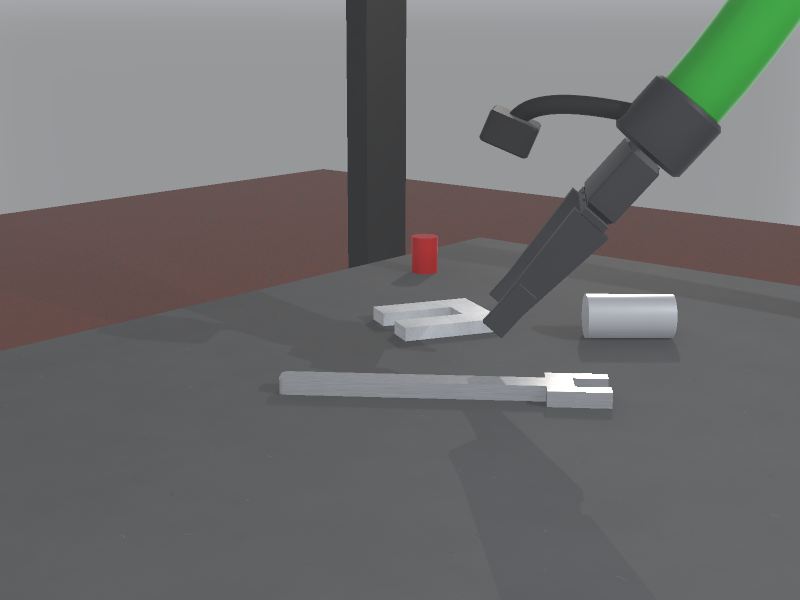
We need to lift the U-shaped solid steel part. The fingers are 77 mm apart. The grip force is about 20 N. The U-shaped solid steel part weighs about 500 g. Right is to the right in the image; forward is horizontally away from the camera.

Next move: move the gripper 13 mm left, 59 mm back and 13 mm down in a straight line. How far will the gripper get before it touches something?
All the way
